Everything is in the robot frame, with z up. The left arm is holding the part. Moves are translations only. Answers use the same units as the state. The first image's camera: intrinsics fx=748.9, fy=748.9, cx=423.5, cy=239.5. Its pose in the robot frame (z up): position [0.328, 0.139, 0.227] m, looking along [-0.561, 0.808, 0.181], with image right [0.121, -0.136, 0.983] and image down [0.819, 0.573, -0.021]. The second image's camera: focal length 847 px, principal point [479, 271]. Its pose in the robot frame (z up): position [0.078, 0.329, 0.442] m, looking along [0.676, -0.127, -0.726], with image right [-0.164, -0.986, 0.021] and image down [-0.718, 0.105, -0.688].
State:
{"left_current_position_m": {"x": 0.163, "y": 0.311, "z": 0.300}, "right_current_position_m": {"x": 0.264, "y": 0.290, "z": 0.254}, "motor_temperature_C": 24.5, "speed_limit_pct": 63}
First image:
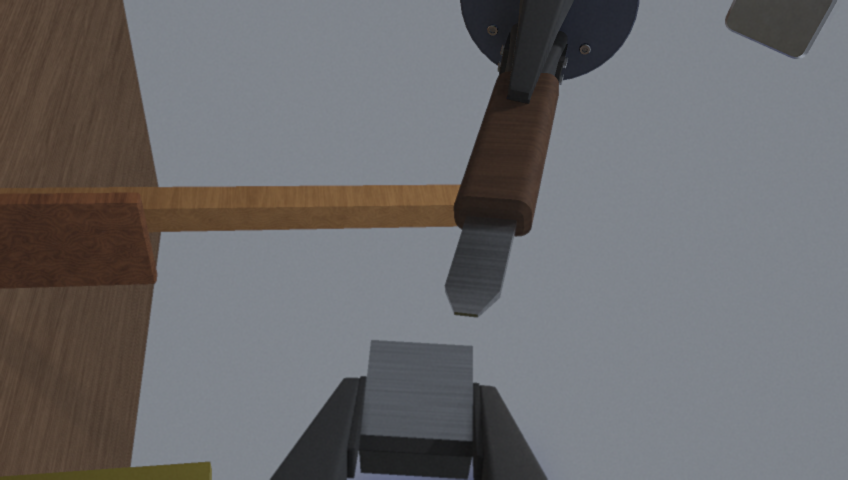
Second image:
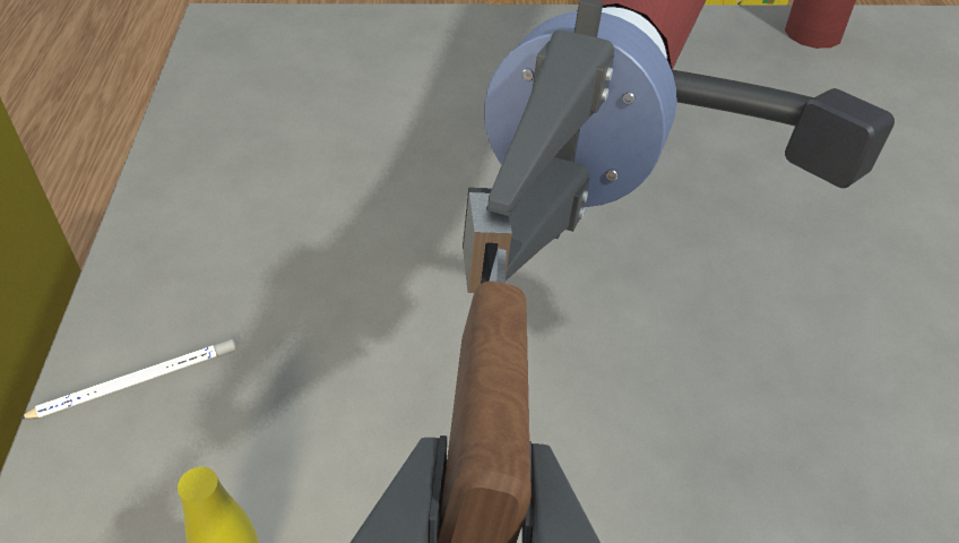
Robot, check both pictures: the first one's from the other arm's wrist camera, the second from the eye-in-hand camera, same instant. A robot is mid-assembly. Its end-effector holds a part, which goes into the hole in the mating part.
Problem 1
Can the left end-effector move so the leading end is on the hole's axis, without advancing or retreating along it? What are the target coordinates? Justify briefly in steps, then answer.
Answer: Now at {"x": 0.163, "y": 0.311, "z": 0.300}
Move by {"x": -0.002, "y": 0.001, "z": -0.010}
x: 0.163 - 0.002 = 0.161
y: 0.311 + 0.001 = 0.312
z: 0.300 - 0.010 = 0.290
Answer: {"x": 0.161, "y": 0.312, "z": 0.290}
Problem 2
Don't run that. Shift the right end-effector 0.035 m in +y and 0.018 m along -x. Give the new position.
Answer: {"x": 0.246, "y": 0.325, "z": 0.254}
